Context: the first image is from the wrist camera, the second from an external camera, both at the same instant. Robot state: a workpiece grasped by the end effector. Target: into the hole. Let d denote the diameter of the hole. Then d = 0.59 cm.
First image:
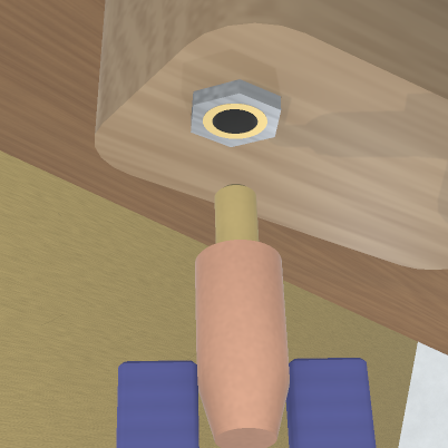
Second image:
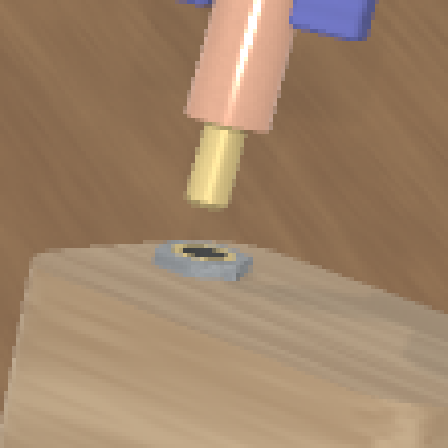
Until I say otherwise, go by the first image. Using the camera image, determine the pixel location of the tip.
(235, 192)
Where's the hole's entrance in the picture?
(235, 121)
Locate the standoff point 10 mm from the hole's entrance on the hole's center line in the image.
(234, 190)
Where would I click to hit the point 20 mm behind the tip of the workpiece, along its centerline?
(241, 326)
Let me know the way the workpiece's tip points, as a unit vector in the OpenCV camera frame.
[-0.03, -0.86, 0.51]
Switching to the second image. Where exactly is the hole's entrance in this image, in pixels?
(204, 252)
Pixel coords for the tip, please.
(205, 206)
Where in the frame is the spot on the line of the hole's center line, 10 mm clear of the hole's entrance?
(218, 177)
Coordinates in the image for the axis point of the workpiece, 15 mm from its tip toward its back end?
(234, 92)
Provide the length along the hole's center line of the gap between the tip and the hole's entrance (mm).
7.2
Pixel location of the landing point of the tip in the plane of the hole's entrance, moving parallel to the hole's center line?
(195, 261)
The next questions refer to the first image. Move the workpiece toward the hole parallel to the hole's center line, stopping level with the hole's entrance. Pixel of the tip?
(235, 144)
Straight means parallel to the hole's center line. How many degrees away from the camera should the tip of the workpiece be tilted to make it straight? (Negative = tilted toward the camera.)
-8°
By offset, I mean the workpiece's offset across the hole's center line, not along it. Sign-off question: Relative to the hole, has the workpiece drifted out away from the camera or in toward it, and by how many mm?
Out away from the camera, 5.8 mm
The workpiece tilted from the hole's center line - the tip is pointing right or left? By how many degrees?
3° left
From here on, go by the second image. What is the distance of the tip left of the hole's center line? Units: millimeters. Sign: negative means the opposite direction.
0.9
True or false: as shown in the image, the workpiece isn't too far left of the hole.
False
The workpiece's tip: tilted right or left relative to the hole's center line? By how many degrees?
4° left
